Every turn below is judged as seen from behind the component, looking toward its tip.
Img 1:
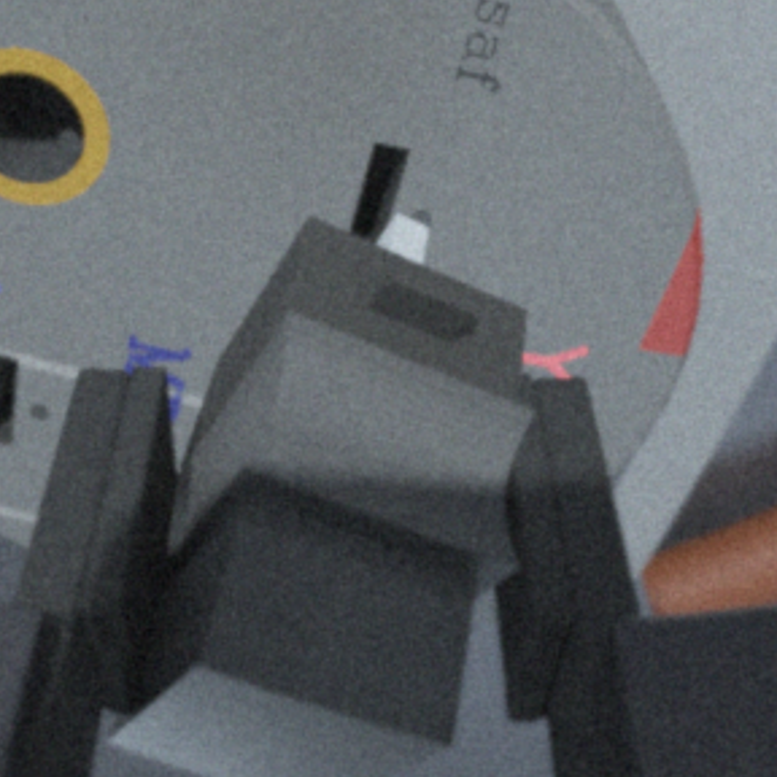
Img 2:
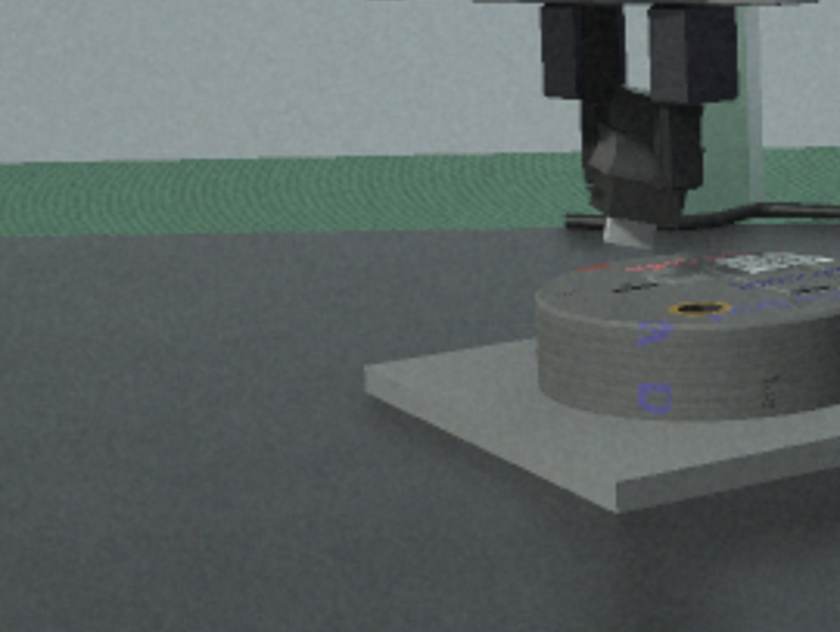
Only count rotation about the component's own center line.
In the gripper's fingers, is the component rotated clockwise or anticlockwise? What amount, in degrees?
23° clockwise
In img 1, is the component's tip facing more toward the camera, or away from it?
away
